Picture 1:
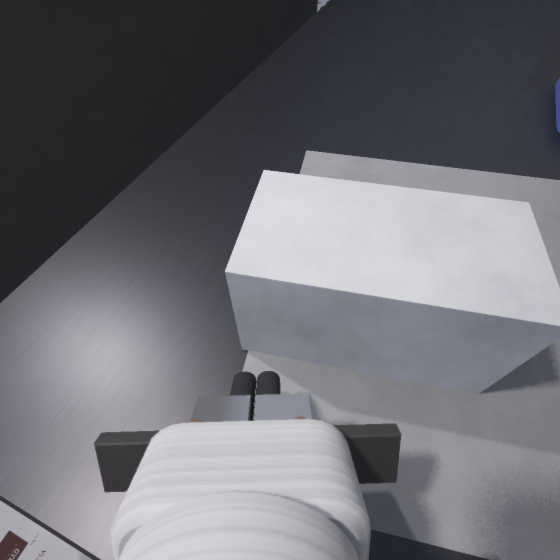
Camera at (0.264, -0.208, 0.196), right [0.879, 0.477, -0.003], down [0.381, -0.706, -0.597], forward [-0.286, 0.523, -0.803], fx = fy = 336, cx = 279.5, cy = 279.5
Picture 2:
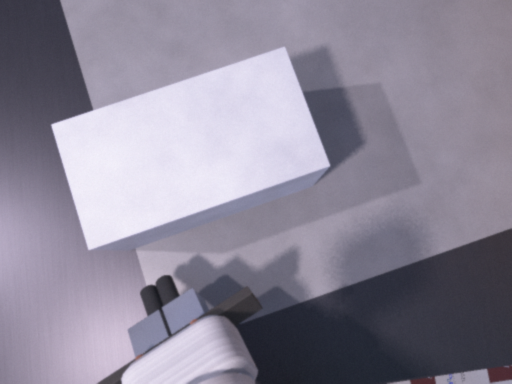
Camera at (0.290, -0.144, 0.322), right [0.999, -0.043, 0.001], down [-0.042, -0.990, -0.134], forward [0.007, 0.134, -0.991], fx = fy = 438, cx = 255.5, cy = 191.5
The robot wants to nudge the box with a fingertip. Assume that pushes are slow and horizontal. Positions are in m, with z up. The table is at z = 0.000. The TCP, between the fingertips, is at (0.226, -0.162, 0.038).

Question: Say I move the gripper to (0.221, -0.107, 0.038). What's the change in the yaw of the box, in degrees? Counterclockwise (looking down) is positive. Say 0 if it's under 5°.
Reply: -16

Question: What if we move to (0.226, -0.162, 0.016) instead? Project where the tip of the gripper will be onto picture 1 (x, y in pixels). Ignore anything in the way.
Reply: (259, 393)

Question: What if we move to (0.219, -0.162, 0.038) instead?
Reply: (244, 372)

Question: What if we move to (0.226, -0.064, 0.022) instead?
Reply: (332, 262)
